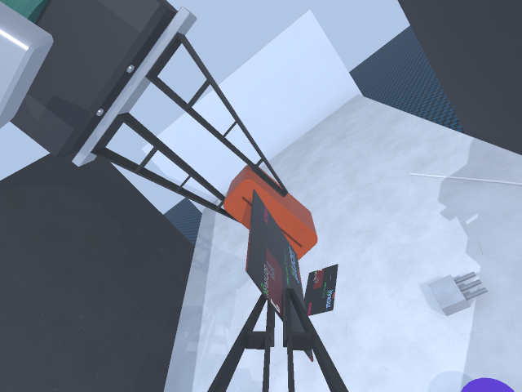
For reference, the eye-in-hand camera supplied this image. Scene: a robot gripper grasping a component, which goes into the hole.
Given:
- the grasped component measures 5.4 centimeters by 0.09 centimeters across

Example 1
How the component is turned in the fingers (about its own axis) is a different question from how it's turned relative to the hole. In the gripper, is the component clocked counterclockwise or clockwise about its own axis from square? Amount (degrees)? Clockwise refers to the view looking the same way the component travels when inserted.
30.2° counterclockwise
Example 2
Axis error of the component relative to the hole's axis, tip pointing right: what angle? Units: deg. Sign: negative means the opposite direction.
-1.0
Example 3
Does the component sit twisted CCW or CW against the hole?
It sits twisted 17.3° CW.
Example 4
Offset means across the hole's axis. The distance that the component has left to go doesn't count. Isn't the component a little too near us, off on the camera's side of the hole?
Yes
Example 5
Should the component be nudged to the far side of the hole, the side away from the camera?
Yes
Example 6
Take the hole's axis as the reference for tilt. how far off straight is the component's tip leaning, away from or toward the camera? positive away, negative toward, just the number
-1.7°
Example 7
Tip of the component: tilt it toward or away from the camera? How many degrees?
Away, 1.7°
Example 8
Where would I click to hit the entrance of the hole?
[272, 223]
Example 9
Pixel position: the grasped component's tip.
[276, 223]
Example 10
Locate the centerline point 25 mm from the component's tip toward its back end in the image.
[277, 243]
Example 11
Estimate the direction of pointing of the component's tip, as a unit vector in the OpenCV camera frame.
[0.01, -0.38, 0.93]
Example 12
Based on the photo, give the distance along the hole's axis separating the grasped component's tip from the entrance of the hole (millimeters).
13.7
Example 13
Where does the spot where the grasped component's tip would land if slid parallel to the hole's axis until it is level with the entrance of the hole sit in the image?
[275, 214]
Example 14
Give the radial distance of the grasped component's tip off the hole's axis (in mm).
6.6
